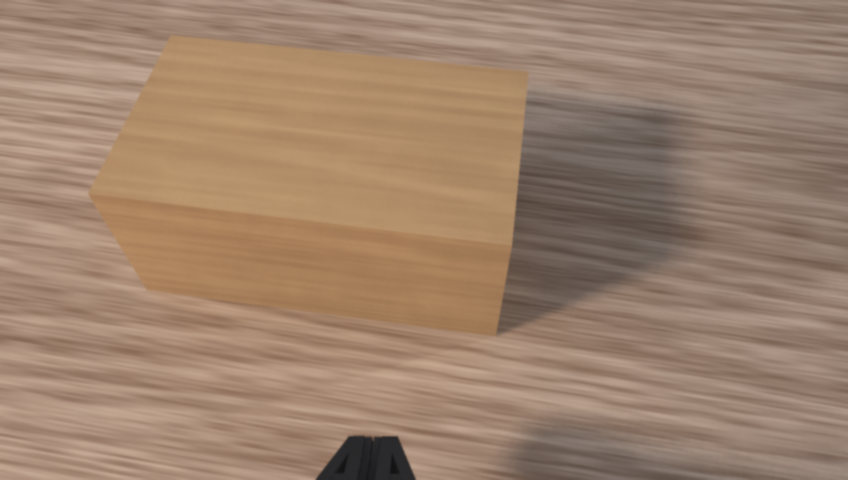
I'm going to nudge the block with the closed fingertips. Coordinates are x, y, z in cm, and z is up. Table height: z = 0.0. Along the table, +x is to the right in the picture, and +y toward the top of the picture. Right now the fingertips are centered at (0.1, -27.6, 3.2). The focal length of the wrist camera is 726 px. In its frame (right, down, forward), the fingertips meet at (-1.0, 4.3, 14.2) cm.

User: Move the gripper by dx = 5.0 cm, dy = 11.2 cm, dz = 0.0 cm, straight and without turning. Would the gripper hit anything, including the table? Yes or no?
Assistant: Yes
